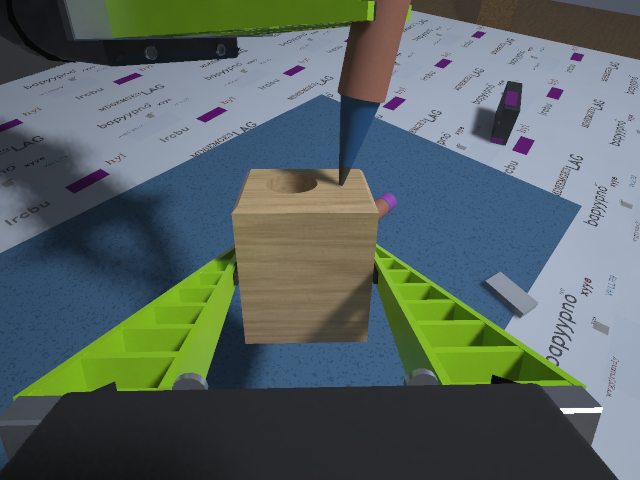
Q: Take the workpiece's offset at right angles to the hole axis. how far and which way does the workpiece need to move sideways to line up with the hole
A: 16.5 mm left
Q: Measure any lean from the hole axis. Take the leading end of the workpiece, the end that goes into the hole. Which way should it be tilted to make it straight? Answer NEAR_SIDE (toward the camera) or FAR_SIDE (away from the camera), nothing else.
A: FAR_SIDE
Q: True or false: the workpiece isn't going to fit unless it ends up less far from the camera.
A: False
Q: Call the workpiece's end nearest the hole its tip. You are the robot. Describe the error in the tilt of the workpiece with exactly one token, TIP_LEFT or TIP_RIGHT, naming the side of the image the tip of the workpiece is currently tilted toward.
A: TIP_LEFT
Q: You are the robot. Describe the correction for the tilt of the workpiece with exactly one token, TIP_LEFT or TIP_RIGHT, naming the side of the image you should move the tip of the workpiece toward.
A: TIP_RIGHT
